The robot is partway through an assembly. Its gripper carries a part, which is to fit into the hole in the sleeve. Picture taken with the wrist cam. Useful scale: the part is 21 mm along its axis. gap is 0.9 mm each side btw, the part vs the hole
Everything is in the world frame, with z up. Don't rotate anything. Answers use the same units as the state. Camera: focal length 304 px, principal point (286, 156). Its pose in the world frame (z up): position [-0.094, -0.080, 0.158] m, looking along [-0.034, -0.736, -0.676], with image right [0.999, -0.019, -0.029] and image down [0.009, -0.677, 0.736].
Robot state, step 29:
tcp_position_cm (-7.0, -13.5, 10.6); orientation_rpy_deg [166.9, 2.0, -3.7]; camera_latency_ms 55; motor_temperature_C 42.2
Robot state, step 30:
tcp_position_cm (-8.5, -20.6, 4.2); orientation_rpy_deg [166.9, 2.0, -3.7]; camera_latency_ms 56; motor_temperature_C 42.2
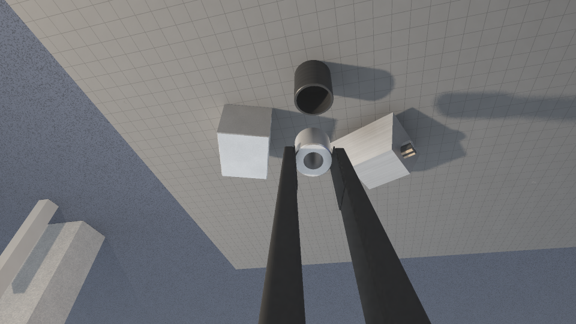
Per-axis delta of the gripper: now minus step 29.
(-1.5, -7.1, -6.4)
